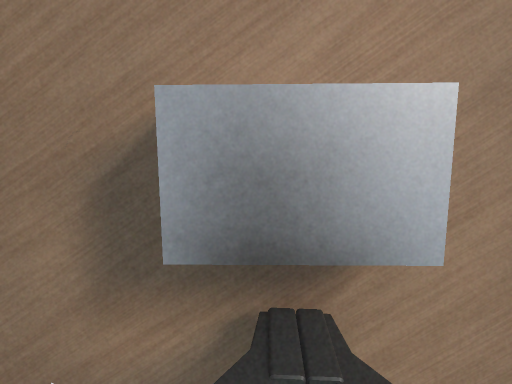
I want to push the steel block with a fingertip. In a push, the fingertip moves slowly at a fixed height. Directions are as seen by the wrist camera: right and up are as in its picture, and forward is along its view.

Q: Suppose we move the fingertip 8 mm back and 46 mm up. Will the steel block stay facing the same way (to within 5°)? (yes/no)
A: yes
